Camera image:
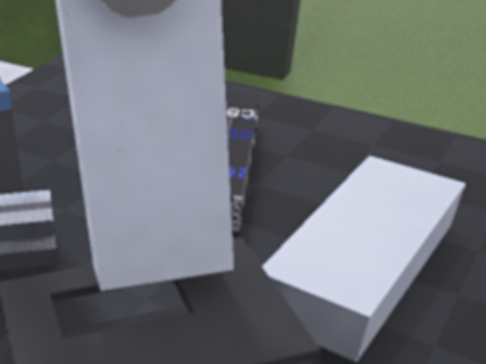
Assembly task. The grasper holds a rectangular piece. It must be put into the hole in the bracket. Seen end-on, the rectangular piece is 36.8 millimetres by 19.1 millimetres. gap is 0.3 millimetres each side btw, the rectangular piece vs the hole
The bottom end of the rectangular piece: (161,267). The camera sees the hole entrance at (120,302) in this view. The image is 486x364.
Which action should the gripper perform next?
Tilt the rectangular piece's back end 5° right and 16° towards the camera, pivoting on its tip. Roll it 6° counterclockwise, as seen from its back end. Move the rectangular piece 11.6 mm left and 6.4 mm towards the camera. Then guide it straight in.

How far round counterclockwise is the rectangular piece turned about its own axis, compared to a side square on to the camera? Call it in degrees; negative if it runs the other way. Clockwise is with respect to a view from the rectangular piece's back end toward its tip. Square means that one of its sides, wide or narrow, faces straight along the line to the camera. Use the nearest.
9

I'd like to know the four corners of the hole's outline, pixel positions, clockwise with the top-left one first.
(49,293), (172,270), (194,312), (62,338)

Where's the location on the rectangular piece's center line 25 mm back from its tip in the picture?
(152,181)

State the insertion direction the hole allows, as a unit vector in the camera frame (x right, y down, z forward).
[0.03, 0.75, 0.66]

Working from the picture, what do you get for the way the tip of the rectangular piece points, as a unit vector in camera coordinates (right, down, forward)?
[0.12, 0.90, 0.42]

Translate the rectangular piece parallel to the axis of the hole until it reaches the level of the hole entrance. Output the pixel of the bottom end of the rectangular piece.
(160,288)

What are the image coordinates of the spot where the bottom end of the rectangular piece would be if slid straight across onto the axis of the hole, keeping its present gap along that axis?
(119,282)
